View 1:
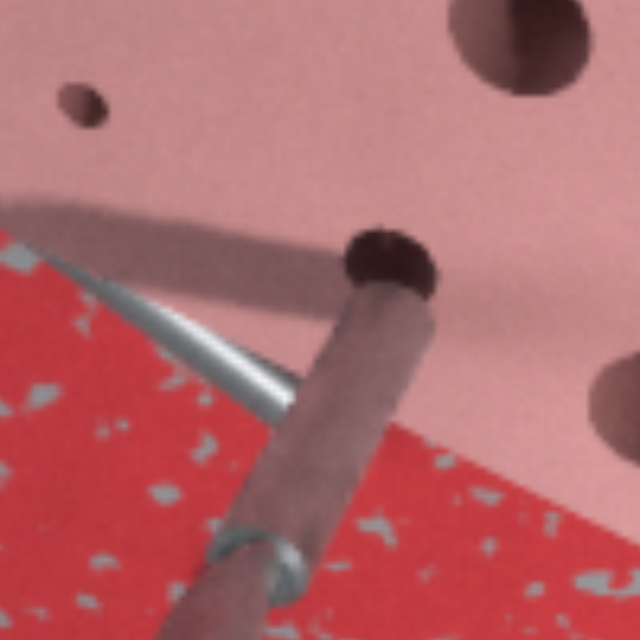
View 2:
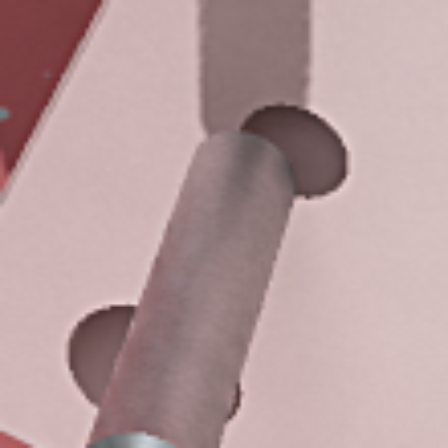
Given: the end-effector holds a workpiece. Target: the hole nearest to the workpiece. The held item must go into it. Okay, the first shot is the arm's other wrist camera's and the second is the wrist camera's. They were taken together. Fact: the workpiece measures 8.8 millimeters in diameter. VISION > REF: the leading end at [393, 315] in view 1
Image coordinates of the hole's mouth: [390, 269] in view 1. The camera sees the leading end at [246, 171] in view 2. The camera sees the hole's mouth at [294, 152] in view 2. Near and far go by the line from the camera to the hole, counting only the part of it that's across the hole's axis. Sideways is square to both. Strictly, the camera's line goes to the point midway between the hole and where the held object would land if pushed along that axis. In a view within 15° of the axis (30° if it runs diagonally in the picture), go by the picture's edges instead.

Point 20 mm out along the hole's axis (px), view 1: [347, 384]
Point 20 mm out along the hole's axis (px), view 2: [237, 285]
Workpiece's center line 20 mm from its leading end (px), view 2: [203, 299]
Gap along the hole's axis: 0.0031 m
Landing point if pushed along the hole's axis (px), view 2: [255, 151]
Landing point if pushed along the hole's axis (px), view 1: [400, 298]
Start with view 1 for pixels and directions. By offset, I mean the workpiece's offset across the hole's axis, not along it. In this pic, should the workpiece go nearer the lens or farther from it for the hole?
Nearer
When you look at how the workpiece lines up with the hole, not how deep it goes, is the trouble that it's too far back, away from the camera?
Yes
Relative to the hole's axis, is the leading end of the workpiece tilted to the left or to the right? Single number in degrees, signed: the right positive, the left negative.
4
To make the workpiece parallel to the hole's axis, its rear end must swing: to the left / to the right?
Right
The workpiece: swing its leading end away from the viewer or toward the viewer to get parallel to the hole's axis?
Toward
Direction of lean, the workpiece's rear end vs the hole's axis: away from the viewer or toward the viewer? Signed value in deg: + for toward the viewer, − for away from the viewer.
3
